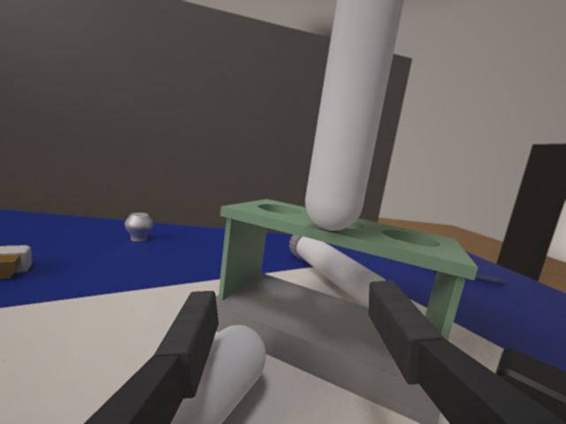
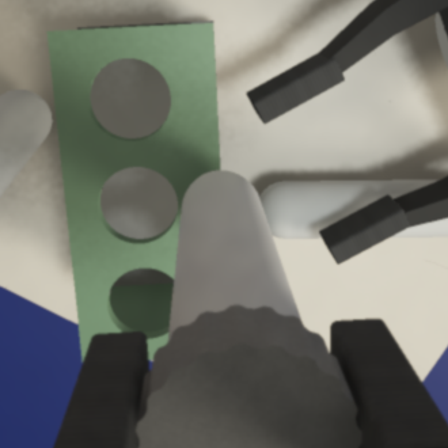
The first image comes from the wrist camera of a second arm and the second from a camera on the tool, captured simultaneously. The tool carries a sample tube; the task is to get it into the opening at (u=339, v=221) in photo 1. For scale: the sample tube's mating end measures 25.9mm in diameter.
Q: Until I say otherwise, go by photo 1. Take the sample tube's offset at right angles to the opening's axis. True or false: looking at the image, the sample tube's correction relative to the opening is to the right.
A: True

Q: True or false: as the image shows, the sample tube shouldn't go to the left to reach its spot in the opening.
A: True

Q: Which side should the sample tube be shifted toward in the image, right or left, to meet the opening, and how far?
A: Right, 4.4 mm

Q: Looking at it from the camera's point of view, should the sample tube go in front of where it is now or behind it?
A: behind
